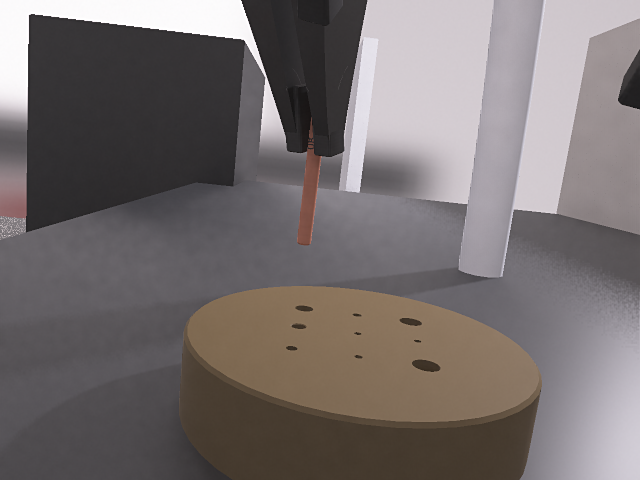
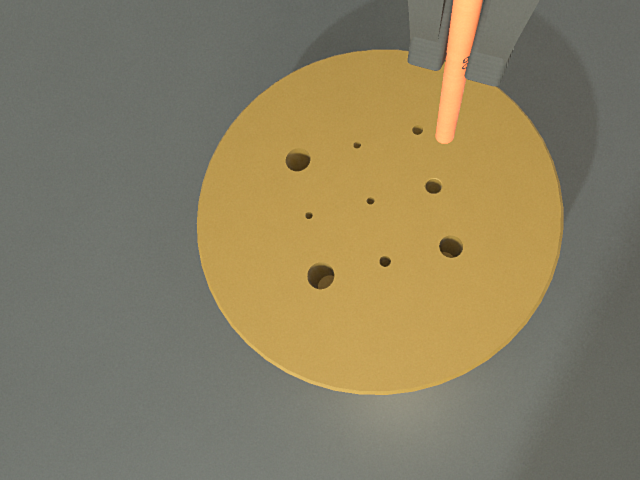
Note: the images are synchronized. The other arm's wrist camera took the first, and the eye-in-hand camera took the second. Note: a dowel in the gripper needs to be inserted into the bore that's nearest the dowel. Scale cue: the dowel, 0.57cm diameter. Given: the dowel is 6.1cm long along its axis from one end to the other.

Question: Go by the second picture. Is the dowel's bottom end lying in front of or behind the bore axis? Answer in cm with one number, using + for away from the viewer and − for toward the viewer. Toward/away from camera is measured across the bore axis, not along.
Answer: 0.26
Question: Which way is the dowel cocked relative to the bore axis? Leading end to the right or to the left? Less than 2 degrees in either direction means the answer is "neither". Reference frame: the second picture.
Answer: neither
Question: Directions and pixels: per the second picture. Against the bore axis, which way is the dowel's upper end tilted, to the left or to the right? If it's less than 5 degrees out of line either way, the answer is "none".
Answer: none
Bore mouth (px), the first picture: (298, 326)
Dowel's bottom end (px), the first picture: (303, 244)
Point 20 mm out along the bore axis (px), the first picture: (303, 279)
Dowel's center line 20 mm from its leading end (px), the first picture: (309, 195)
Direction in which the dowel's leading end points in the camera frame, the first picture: [-0.12, 0.98, 0.18]
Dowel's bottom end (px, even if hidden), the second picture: (444, 136)
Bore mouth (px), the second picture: (433, 185)
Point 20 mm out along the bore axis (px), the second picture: (438, 164)
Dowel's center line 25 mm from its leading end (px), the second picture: (452, 91)
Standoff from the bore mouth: 3.53 cm
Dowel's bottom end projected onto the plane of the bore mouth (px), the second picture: (435, 180)
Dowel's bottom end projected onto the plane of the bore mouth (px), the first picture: (294, 327)
